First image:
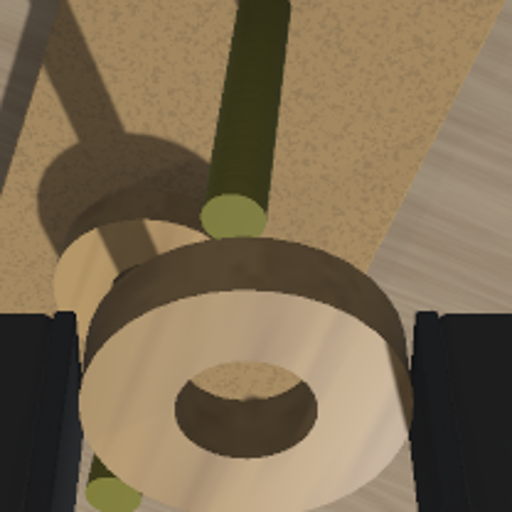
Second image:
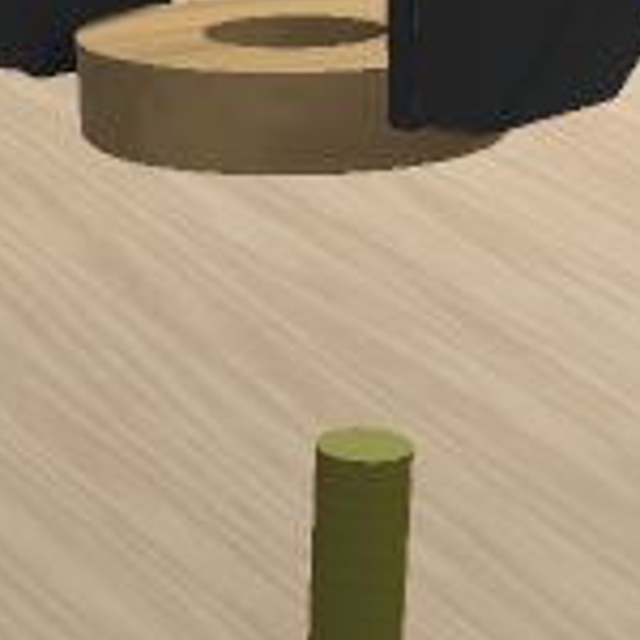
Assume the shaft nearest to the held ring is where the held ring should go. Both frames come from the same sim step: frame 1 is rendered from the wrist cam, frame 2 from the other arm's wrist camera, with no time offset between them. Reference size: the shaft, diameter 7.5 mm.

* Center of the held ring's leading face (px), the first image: (245, 353)
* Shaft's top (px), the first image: (233, 219)
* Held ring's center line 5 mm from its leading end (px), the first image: (246, 393)
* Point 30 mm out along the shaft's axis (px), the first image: (202, 430)
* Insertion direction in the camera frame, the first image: [0.10, -0.51, 0.86]
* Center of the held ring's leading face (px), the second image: (297, 130)
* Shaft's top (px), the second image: (364, 444)
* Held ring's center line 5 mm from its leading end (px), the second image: (295, 60)
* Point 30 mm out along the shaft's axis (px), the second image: (382, 52)
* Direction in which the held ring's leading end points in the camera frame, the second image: [0.00, 0.91, 0.42]
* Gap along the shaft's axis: 0.0244 m
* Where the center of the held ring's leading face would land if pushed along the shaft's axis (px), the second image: (286, 448)
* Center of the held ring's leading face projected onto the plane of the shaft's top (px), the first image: (265, 187)
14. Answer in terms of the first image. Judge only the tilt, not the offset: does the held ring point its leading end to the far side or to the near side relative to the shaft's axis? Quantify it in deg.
0 degrees
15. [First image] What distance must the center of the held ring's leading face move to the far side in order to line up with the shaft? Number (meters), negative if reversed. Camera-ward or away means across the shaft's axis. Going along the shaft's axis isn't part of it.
0.0053
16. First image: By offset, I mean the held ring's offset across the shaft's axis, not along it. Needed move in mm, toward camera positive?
-5.3 mm
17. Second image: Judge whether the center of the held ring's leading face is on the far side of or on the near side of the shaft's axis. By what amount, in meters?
Near side, 0.0018 m
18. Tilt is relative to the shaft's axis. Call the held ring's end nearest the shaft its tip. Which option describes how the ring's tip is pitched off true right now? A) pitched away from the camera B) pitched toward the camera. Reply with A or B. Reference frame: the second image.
B
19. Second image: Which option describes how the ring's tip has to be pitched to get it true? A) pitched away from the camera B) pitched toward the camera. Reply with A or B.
A
